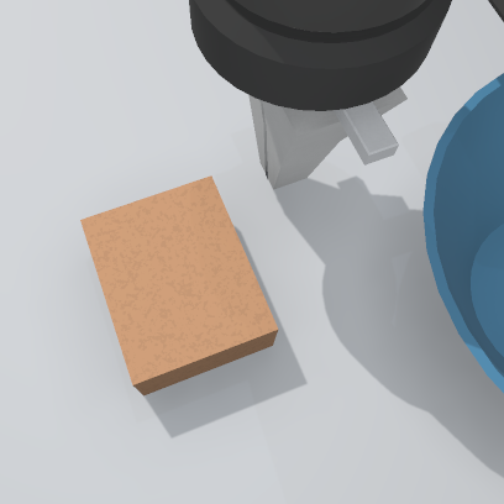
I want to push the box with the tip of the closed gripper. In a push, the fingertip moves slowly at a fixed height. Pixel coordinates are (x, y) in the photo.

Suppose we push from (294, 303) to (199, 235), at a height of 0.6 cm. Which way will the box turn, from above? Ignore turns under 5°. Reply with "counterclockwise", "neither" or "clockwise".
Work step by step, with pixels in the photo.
In the photo, it goes mostly left.
The center of mass is at (178, 283). Projected to the push's height, it's at (179, 289).
The push's line passes above the center of mass.
Pushing left, above the center of mass, turns it counterclockwise.
Answer: counterclockwise
